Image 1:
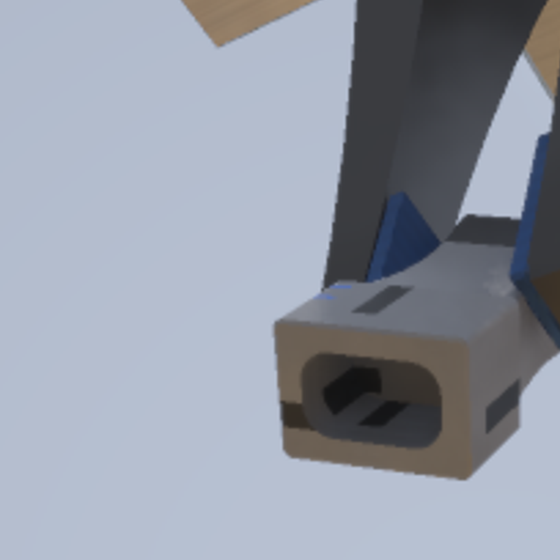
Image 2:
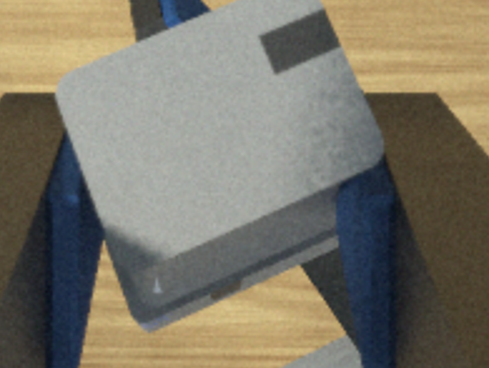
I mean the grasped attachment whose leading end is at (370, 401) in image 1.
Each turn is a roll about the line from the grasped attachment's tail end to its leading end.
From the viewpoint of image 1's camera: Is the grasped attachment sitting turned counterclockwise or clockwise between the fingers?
clockwise
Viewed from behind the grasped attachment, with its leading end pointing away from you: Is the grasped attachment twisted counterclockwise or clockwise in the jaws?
counterclockwise
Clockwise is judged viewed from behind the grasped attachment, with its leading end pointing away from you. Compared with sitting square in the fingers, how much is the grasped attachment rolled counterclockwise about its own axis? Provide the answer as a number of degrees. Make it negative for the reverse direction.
23.0
